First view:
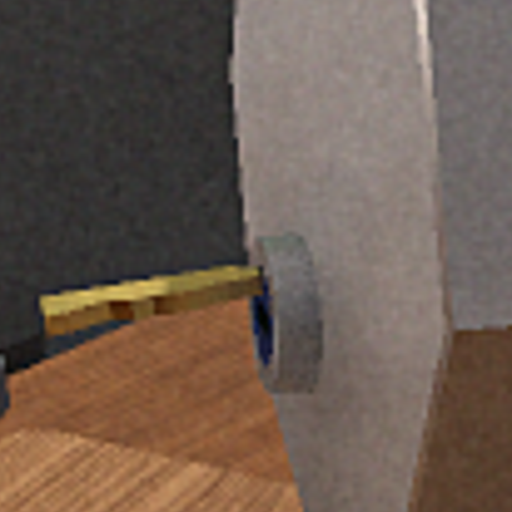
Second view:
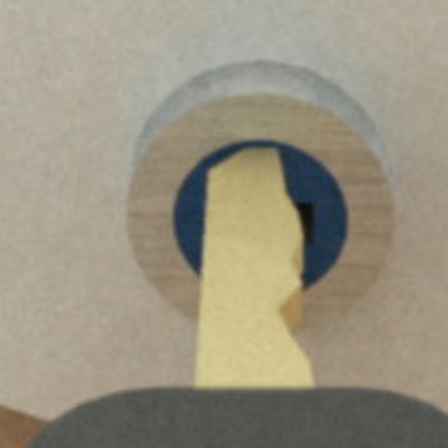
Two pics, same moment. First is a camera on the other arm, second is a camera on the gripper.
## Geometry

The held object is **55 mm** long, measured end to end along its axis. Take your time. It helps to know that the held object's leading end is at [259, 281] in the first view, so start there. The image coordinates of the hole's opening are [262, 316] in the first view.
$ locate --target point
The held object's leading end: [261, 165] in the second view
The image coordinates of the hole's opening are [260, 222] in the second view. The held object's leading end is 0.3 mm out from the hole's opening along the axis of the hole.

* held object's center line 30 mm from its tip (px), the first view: [25, 320]
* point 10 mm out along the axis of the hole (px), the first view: [184, 323]
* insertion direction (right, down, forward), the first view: [1.00, -0.09, -0.01]
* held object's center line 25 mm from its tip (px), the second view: [256, 382]
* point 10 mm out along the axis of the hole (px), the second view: [259, 293]
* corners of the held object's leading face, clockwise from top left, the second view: [246, 148], [276, 148], [276, 182], [247, 182]
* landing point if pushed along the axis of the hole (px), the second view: [261, 163]
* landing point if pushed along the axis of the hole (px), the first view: [261, 281]

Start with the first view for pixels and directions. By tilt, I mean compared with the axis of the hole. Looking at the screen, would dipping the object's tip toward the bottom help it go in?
Yes

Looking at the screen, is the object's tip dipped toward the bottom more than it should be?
No

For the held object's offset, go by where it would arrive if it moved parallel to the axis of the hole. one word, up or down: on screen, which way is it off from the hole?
up

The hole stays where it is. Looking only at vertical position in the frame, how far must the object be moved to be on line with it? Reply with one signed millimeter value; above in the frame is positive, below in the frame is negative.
-4 mm

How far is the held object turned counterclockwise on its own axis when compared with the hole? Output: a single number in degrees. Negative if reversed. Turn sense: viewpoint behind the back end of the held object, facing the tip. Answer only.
+1

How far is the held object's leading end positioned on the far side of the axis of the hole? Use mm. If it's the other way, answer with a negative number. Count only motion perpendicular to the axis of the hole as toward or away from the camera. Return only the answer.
-2

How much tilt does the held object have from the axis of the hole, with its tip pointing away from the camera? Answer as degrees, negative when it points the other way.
-2

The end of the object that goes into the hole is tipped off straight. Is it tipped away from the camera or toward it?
toward
